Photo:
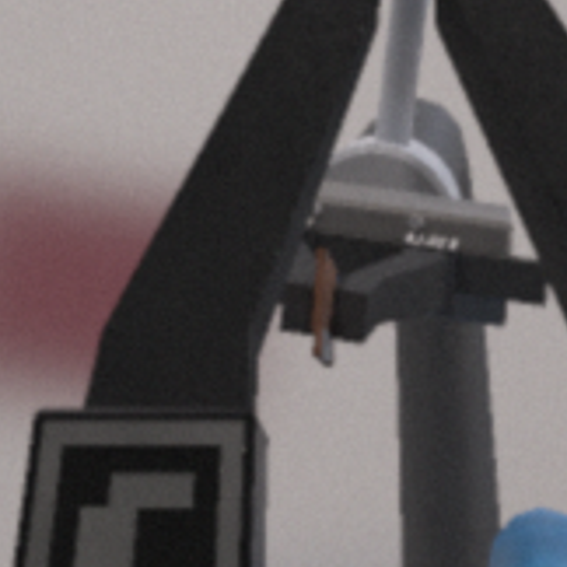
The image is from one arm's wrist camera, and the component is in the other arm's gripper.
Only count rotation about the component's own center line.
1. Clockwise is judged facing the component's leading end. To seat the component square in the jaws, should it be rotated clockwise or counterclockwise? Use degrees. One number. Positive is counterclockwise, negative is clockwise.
-6.4
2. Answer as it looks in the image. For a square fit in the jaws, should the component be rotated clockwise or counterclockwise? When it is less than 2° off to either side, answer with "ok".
Clockwise
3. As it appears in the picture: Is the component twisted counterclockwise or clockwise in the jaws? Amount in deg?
Counterclockwise, 6.4°
